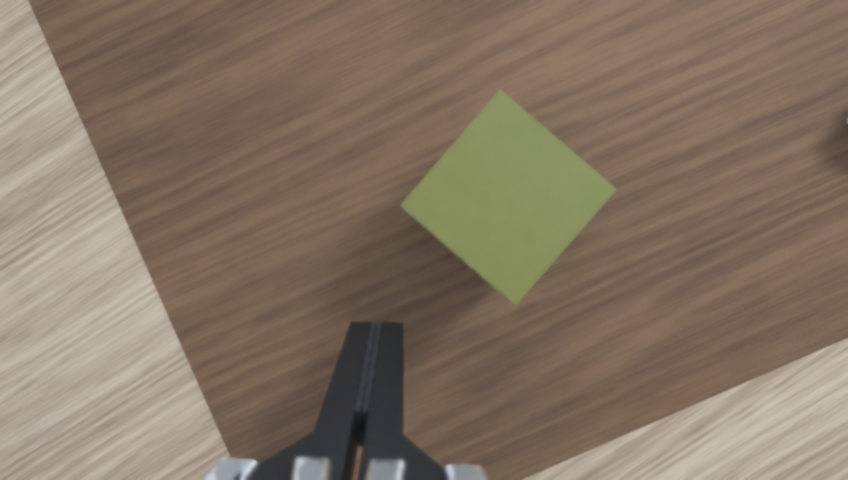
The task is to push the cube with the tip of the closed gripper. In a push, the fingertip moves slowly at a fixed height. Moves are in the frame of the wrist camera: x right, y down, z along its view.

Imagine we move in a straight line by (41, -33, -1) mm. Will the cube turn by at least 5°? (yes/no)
yes
